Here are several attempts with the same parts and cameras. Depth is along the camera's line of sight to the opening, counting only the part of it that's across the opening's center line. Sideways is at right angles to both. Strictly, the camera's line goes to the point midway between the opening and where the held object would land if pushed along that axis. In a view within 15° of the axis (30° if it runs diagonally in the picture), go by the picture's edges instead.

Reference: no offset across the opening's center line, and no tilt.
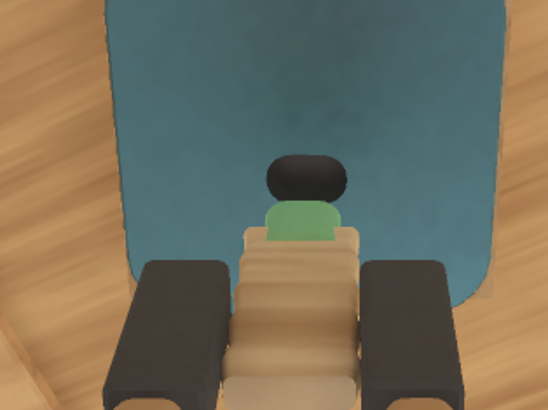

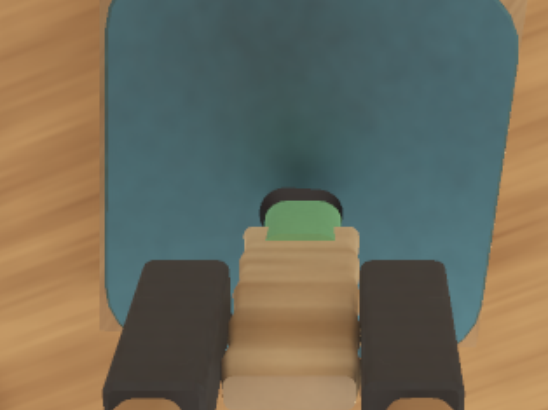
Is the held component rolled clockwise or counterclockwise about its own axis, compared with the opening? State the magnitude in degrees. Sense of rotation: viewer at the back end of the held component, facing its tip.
counterclockwise, 5°

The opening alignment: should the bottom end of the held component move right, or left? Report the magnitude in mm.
0 mm

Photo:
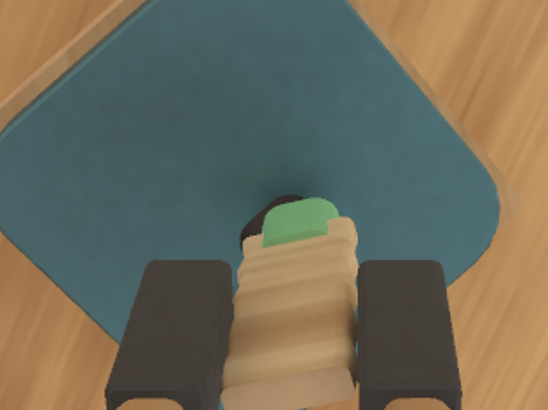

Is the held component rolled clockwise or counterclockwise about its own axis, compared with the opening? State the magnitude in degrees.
clockwise, 26°

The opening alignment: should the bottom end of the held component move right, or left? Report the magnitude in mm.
left, 3 mm

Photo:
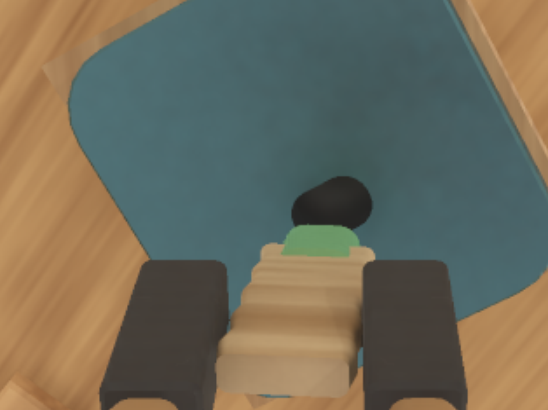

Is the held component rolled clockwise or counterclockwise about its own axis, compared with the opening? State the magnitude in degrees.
clockwise, 29°

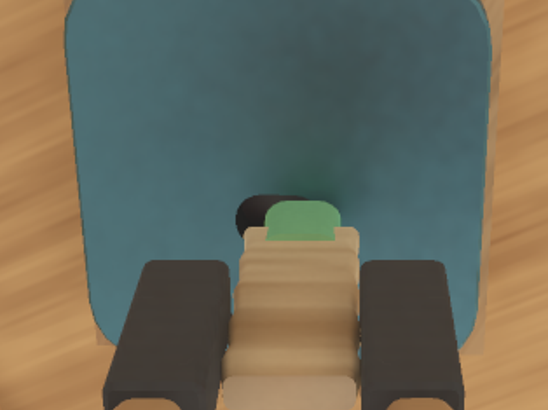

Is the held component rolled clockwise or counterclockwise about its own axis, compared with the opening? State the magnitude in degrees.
0°

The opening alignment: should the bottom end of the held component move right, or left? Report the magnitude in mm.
left, 3 mm

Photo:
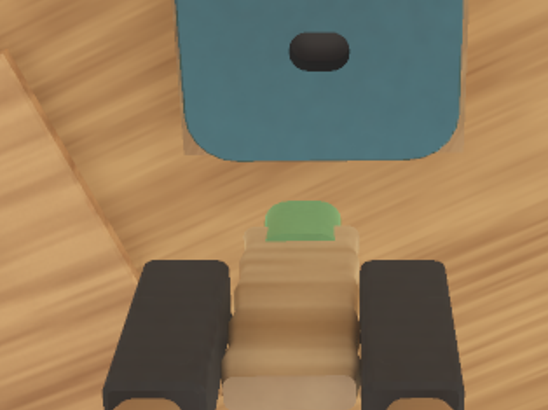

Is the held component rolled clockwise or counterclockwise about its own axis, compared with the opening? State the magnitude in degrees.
0°

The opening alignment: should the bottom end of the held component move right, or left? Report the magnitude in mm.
0 mm

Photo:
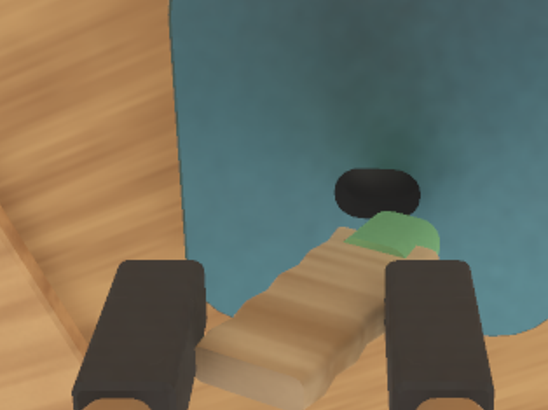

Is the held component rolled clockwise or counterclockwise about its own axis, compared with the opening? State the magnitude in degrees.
counterclockwise, 1°

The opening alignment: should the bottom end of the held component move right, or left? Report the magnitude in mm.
left, 4 mm
